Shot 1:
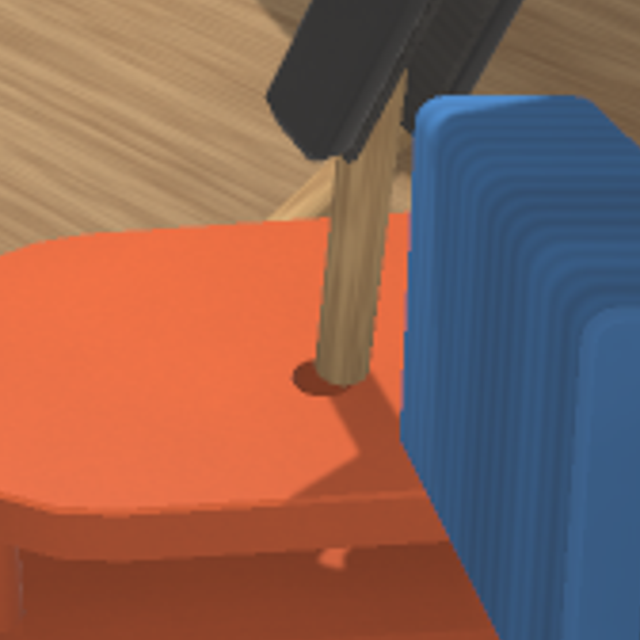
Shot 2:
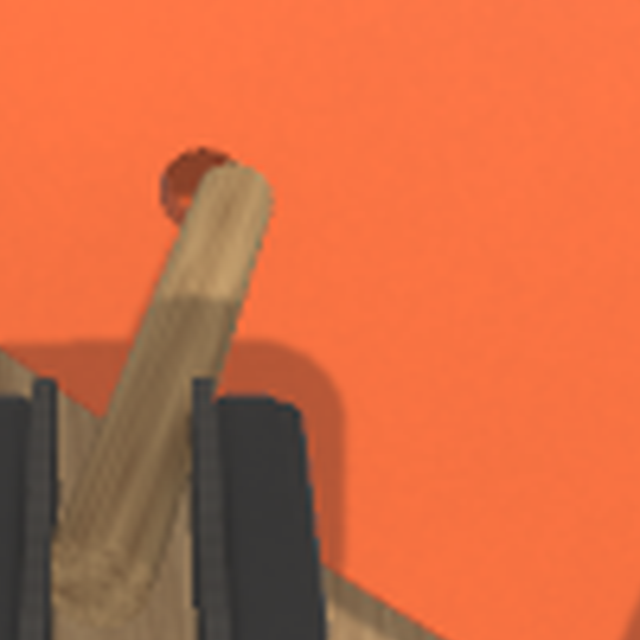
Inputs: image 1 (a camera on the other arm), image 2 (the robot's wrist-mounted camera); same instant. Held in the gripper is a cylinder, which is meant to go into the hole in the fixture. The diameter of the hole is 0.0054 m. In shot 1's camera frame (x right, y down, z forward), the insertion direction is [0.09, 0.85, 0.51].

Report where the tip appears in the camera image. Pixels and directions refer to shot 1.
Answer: (342, 365)

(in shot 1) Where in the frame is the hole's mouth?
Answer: (323, 377)

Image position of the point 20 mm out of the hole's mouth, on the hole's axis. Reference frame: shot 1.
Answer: (323, 183)

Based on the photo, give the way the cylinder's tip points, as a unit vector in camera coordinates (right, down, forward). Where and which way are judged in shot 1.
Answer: [0.04, 0.74, 0.68]

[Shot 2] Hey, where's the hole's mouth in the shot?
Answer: (203, 192)

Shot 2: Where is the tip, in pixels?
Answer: (234, 199)

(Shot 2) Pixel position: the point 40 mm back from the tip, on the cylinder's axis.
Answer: (96, 578)

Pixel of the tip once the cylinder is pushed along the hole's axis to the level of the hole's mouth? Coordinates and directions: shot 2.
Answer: (235, 197)

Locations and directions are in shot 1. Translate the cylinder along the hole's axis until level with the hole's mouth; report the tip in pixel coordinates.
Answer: (342, 370)

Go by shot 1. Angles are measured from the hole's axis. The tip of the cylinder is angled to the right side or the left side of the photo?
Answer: It is angled to the left side.

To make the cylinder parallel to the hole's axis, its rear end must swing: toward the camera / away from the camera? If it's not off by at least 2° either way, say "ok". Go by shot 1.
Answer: Away

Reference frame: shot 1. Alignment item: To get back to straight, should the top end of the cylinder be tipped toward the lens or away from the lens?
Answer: The top end should be tipped 11.3° away from the lens.

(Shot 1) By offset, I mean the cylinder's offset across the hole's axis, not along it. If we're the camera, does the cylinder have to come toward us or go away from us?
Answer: toward us

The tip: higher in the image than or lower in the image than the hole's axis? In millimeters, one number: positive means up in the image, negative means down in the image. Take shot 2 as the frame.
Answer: -0.3
